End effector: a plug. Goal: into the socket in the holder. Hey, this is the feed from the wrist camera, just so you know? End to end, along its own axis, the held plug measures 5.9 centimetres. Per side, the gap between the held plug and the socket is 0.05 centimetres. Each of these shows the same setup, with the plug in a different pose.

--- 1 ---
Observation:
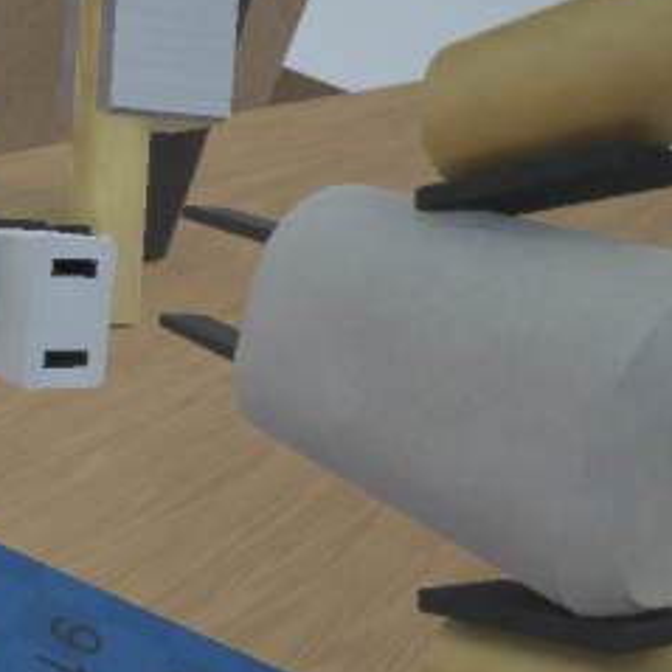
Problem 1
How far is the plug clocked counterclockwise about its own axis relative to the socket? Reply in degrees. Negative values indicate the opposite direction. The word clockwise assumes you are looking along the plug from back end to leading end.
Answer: -1
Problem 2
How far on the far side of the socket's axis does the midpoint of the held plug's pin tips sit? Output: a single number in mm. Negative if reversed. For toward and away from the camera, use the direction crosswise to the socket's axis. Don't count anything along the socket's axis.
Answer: 0.2
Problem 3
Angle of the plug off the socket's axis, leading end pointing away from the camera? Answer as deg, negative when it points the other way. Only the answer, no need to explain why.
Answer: 1
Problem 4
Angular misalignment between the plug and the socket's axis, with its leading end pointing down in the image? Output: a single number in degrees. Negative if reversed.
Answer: -8
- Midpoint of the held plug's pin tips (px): [191, 266]
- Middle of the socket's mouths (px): [70, 314]
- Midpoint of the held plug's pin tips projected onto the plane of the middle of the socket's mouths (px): [85, 251]
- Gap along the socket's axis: 22.6 mm

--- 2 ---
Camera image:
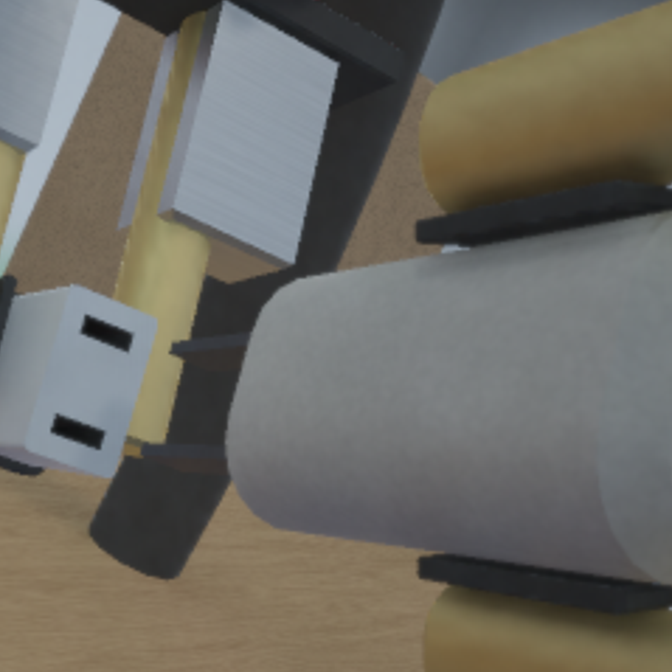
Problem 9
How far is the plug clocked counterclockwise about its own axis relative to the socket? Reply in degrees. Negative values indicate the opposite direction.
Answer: -2
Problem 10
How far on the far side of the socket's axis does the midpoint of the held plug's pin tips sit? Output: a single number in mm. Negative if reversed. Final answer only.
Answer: 7.8
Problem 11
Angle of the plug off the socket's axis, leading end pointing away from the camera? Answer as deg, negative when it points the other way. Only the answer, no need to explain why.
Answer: -1
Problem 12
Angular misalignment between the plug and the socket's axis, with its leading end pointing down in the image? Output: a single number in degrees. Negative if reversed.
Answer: 2
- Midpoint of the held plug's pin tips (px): [174, 406]
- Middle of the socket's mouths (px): [92, 382]
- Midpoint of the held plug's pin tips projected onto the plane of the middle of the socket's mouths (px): [146, 405]
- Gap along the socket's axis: 5.8 mm

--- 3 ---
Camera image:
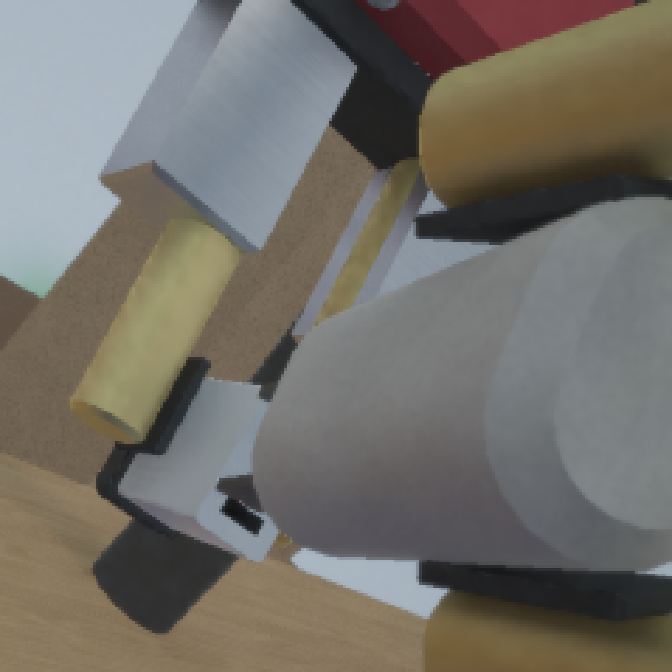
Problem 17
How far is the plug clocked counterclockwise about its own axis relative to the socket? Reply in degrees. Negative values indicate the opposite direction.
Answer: 3
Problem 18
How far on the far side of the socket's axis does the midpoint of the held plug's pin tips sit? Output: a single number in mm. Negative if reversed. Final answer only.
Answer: -11.0
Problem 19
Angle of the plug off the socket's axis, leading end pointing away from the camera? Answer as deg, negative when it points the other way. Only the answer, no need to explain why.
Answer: 17
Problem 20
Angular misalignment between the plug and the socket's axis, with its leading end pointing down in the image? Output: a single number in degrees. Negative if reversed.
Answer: 10
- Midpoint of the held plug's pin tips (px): [259, 449]
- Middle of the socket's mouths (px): [265, 476]
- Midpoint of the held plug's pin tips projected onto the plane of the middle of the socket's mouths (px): [206, 436]
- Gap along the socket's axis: 10.6 mm

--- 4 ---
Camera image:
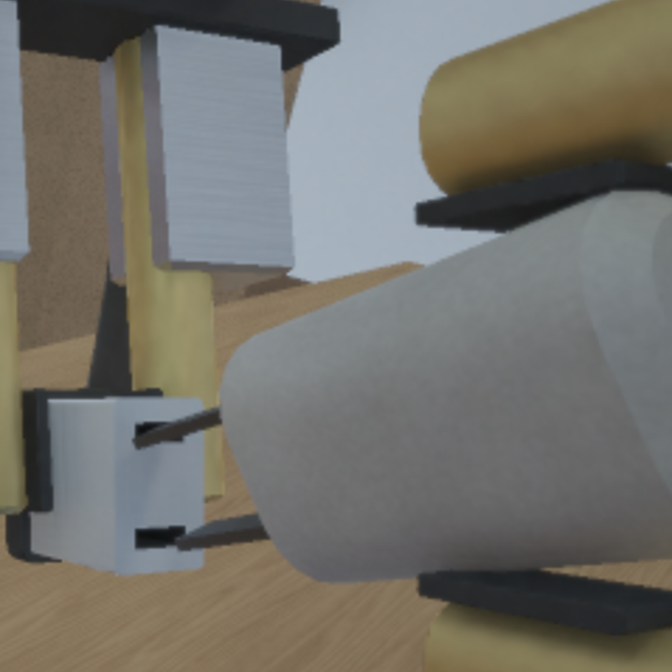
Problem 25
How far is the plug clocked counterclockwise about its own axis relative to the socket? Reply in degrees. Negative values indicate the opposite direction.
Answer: 18
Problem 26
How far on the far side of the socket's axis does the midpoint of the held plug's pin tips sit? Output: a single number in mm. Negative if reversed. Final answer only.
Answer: -0.3
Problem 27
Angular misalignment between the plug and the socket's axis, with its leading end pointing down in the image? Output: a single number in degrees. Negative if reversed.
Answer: 13
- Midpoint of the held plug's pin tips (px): [172, 486]
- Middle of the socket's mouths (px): [160, 485]
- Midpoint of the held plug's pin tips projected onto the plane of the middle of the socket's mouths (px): [158, 484]
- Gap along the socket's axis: 2.7 mm

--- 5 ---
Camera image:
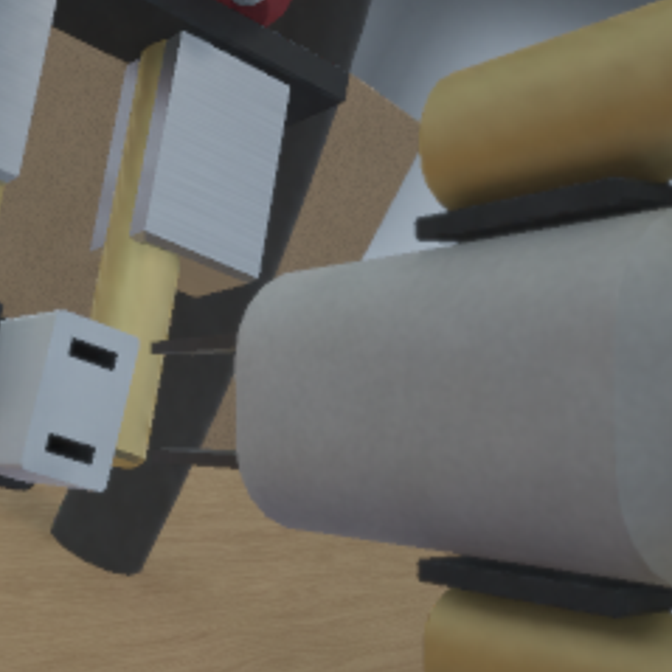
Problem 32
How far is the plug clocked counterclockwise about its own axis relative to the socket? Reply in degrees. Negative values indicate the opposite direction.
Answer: 16
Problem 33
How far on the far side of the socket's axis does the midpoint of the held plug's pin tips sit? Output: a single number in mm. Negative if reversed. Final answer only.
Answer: 4.6
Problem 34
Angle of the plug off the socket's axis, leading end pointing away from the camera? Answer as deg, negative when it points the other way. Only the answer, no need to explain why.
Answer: 1
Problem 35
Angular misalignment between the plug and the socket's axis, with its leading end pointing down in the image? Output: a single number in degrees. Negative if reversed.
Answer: 0
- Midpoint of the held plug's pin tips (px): [171, 401]
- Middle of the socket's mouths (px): [81, 401]
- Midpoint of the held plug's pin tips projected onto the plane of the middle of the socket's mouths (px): [112, 402]
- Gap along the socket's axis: 12.0 mm

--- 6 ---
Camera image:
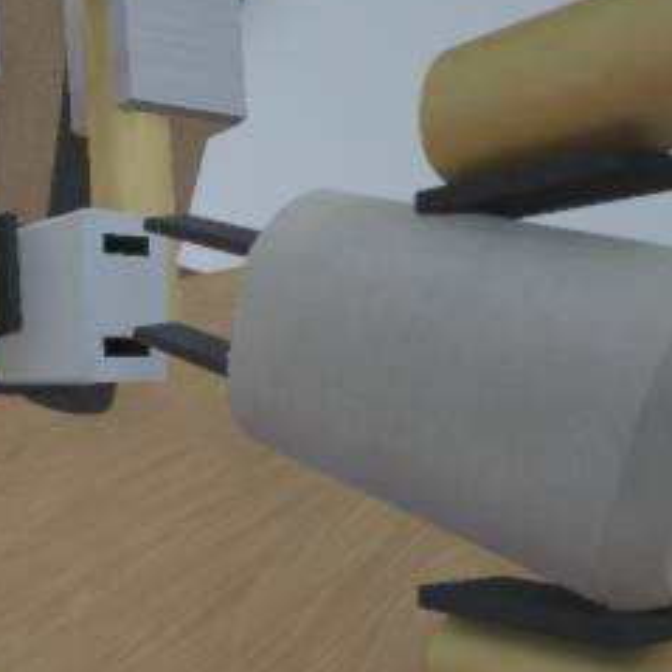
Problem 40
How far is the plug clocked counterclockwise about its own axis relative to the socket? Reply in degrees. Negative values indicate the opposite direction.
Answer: 8
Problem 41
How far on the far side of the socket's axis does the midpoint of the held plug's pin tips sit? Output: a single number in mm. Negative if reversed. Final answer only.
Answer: -2.3
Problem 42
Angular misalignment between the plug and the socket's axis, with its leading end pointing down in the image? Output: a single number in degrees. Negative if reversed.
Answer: -19
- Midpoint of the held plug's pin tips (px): [157, 276]
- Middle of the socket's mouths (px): [126, 295]
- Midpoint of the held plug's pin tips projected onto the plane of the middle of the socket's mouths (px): [110, 285]
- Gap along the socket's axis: 8.6 mm

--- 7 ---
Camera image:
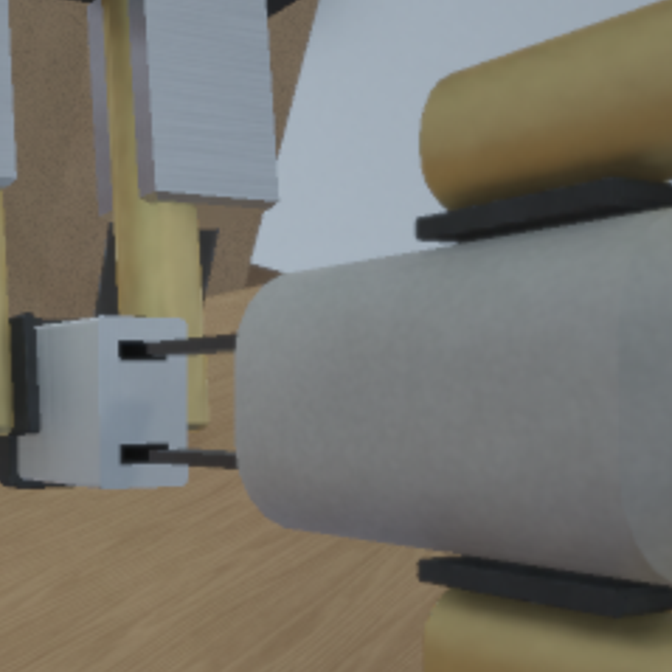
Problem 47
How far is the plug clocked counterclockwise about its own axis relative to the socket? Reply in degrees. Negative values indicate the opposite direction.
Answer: 0
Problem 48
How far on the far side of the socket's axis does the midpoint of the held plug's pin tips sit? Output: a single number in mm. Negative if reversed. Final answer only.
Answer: 0.0
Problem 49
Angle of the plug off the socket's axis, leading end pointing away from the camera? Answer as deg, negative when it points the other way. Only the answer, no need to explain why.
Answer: 0
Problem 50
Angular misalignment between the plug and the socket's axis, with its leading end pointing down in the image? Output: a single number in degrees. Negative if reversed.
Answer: 0
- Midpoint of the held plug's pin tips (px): [168, 402]
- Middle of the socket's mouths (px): [144, 402]
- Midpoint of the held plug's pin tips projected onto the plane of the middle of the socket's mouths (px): [144, 402]
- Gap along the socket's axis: 4.7 mm
